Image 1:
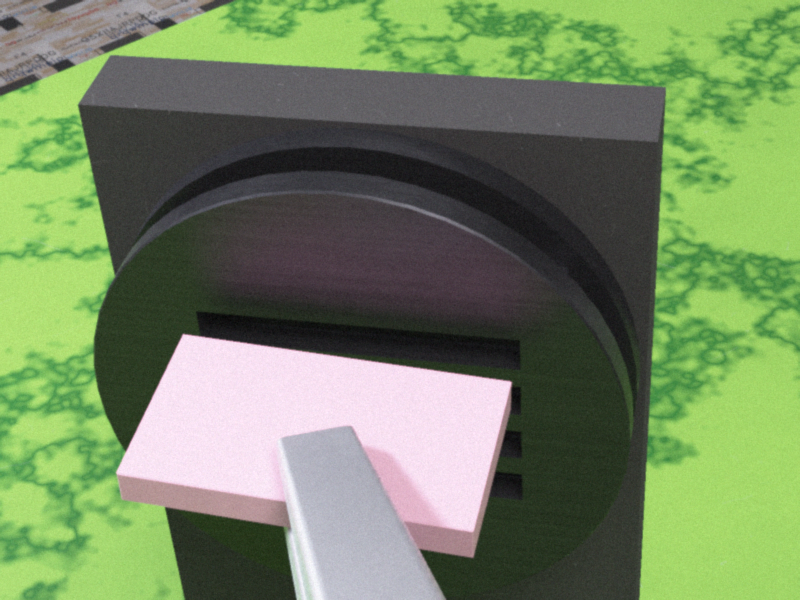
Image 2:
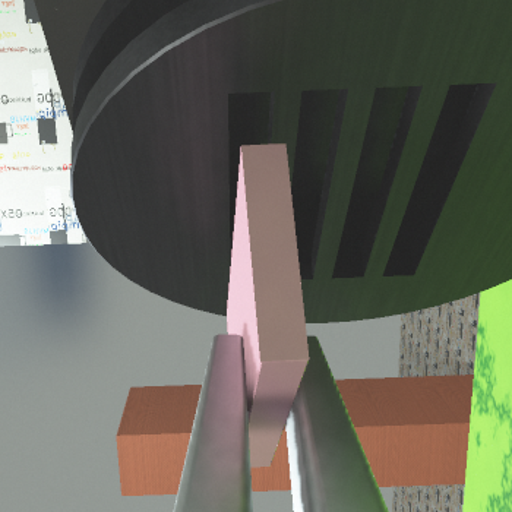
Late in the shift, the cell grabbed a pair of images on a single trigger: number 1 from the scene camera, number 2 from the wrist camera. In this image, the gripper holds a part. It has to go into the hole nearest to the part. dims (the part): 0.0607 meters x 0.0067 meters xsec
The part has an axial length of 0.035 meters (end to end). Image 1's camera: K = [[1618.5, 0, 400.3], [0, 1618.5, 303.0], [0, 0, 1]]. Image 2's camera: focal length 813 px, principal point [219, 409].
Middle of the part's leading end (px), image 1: [345, 370]
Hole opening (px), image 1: [356, 340]
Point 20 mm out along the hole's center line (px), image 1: [330, 413]
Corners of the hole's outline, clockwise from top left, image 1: [195, 311], [520, 340], [520, 370], [201, 340]
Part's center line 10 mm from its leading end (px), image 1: [331, 409]
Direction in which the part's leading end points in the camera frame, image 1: [0.22, -0.65, 0.72]
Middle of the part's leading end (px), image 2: [250, 244]
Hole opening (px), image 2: [248, 204]
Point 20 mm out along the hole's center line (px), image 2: [253, 300]
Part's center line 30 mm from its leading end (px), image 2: [264, 397]
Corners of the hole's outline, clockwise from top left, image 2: [228, 93], [274, 91], [262, 281], [230, 282]
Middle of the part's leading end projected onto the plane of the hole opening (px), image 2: [248, 204]
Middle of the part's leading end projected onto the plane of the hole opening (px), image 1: [356, 340]

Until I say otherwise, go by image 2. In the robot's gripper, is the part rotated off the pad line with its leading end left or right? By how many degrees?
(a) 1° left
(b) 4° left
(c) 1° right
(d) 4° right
b

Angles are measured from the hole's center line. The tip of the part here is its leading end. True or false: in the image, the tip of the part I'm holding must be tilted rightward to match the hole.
True

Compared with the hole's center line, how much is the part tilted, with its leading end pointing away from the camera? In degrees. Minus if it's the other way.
-1

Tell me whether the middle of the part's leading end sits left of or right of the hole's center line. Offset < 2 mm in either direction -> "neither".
neither

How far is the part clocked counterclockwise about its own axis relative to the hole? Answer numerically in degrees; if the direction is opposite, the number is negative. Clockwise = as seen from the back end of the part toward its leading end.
-3

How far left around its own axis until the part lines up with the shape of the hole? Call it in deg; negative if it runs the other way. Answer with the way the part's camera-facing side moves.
3

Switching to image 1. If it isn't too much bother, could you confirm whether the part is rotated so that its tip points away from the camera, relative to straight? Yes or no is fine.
No
